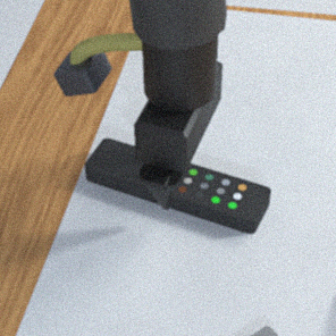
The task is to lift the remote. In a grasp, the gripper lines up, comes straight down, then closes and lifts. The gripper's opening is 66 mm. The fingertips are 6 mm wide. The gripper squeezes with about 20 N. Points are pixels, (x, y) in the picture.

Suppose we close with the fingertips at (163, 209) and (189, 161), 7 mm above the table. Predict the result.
It's held firmly, and lifts cleanly.
